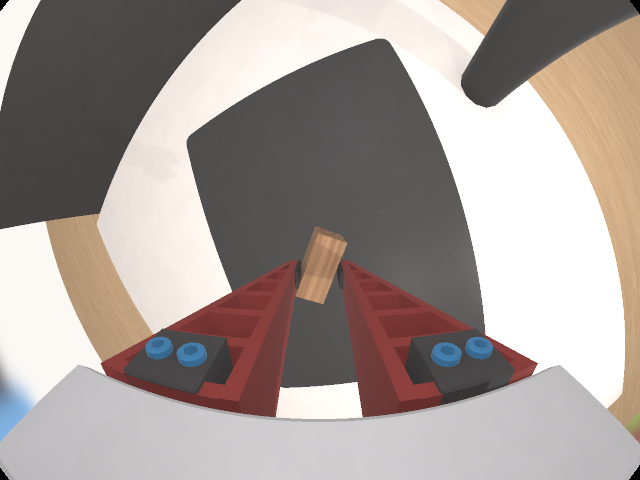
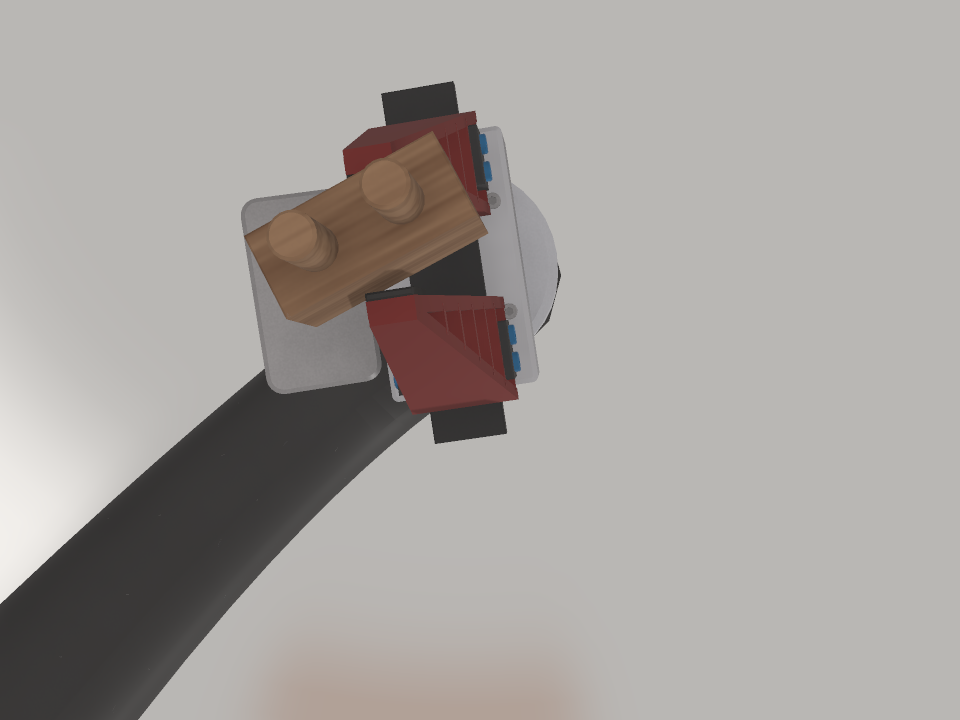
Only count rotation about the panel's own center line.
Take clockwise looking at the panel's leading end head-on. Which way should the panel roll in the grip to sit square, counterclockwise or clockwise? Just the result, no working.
Clockwise
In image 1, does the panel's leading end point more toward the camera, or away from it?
Away
